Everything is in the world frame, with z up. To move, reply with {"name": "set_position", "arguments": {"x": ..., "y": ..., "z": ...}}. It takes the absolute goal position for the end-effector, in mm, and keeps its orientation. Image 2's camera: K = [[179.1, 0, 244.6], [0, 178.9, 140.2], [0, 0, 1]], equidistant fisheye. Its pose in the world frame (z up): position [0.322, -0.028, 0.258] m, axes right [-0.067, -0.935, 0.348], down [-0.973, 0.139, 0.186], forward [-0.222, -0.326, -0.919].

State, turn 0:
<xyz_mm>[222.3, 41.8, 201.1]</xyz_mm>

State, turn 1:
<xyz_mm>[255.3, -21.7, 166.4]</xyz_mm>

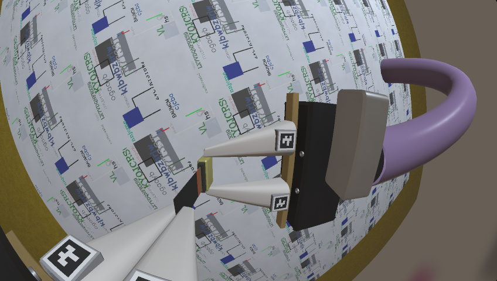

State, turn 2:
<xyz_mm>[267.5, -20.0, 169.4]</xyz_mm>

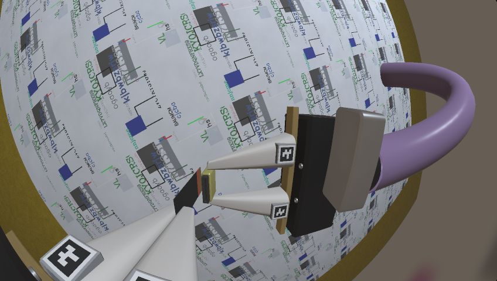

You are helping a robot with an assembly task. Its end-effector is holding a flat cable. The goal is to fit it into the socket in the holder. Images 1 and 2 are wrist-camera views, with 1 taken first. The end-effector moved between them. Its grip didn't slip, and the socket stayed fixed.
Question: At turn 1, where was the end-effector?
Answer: [255.3, -21.7, 166.4]

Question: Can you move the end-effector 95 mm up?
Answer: {"name": "set_position", "arguments": {"x": 267.5, "y": -20.0, "z": 264.4}}
